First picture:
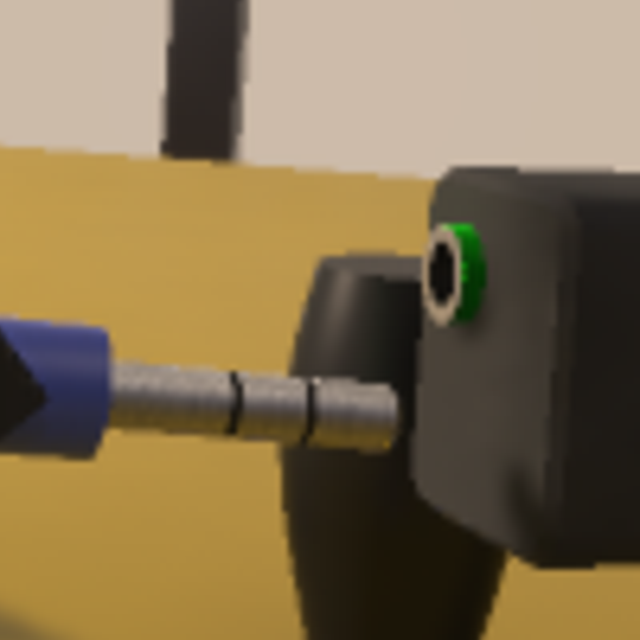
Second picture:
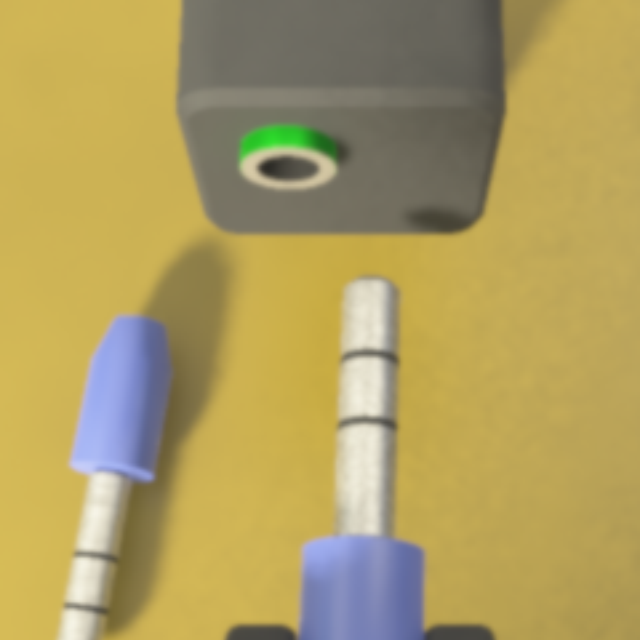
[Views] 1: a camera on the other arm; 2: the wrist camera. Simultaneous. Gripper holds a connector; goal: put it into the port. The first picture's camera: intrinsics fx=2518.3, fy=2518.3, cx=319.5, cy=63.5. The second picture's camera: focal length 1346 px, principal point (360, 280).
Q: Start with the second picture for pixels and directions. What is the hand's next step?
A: Swing the connector's back end 2 degrees right and 4 degrees away from the camera, pivoting on its tip. Move the connector 9 mm left and 13 mm toward the camera. Then guide it straight in.
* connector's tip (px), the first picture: (393, 418)
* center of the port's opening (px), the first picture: (442, 273)
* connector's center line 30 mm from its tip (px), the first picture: (93, 393)
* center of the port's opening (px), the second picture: (288, 168)
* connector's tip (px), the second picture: (372, 284)
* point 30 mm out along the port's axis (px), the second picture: (282, 450)
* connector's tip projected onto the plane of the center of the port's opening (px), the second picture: (372, 217)
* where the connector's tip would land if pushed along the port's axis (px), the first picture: (469, 418)
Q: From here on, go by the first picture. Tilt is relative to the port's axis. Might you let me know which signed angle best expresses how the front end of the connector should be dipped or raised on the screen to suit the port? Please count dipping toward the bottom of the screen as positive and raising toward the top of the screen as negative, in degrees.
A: -5°
